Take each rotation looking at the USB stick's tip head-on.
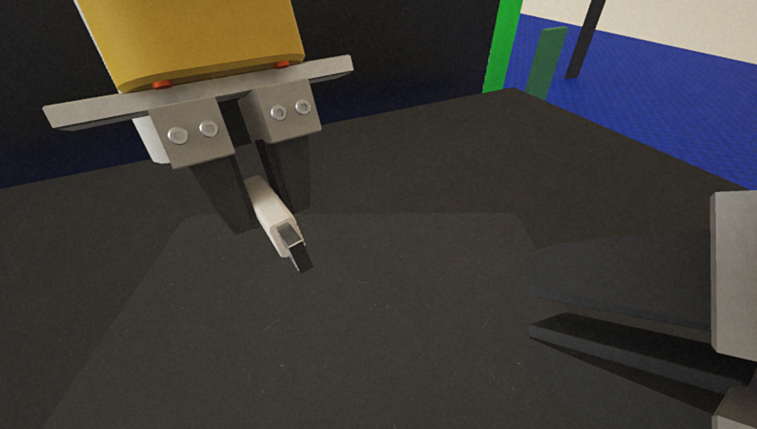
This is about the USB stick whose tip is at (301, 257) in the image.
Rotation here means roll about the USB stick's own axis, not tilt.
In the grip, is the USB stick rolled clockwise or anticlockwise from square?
Anticlockwise
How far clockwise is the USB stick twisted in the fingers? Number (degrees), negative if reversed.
-7
